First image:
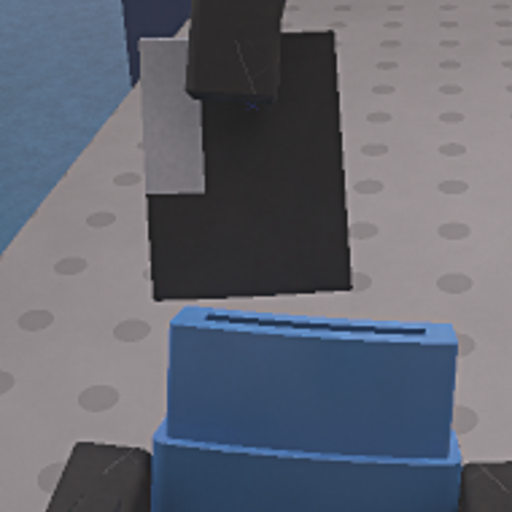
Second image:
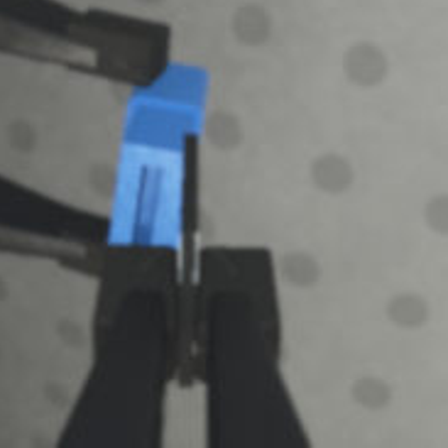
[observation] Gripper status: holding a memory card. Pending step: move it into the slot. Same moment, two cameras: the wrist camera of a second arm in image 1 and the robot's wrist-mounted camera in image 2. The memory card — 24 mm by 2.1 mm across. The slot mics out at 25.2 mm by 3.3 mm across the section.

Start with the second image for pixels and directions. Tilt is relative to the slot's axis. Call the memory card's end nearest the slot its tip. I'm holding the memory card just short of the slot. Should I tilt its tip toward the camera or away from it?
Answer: Toward the camera.

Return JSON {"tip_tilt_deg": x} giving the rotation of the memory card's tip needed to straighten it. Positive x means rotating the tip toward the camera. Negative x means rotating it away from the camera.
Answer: {"tip_tilt_deg": 7}

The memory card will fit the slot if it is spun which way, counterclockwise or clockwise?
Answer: clockwise

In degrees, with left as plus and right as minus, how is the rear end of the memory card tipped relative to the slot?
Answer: -3°

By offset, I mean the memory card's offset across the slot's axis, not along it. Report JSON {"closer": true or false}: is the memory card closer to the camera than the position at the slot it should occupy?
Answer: {"closer": true}

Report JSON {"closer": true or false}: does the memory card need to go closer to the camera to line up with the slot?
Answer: {"closer": false}

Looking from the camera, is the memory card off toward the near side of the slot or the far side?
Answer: Near side

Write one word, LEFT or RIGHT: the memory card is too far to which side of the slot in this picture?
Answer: RIGHT

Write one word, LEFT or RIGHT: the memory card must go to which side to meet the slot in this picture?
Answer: LEFT

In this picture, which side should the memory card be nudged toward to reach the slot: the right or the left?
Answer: It should be nudged toward the left.
